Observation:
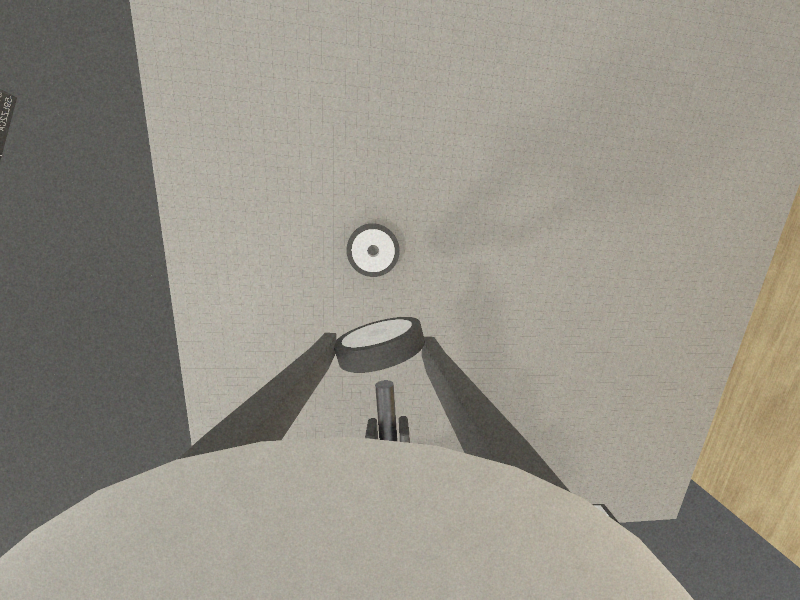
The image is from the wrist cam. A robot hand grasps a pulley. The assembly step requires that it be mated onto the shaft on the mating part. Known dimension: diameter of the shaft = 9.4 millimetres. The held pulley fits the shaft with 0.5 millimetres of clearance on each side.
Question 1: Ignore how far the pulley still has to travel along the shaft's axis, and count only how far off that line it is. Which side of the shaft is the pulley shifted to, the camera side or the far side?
The far side, 4 mm.
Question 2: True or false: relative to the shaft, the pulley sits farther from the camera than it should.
True
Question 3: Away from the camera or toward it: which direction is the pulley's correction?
Toward the camera.
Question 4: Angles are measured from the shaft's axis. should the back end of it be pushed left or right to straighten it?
right
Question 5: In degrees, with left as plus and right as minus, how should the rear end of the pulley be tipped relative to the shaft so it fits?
-11°
